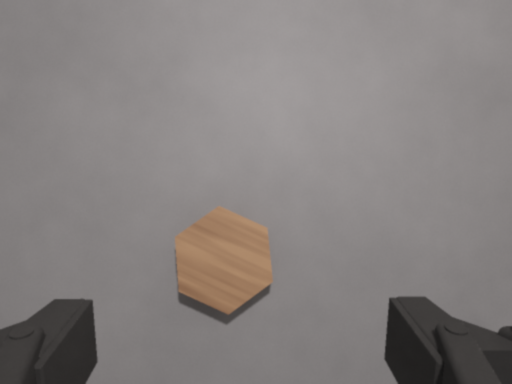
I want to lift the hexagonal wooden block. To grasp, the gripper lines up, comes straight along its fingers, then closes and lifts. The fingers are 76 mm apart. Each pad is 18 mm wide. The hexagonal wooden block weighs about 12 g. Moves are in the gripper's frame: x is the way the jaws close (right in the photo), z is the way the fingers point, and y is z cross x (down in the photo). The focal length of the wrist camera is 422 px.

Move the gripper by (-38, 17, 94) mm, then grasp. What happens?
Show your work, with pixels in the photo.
Open fingertips: (84, 258) and (242, 258)
Their height above the table: 7 mm
Way in: a finger hits the hexagonal wooden block at (262, 283).
Answer: A finger hits the hexagonal wooden block on the way in.

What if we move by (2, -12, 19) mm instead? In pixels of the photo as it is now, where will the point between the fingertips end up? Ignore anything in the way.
(248, 259)

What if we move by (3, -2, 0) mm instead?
(253, 322)

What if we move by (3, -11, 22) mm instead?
(252, 259)

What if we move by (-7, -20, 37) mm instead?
(222, 217)

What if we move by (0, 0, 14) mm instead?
(242, 304)

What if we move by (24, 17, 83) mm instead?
(294, 268)

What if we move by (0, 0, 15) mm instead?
(242, 301)

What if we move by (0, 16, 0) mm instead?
(242, 382)
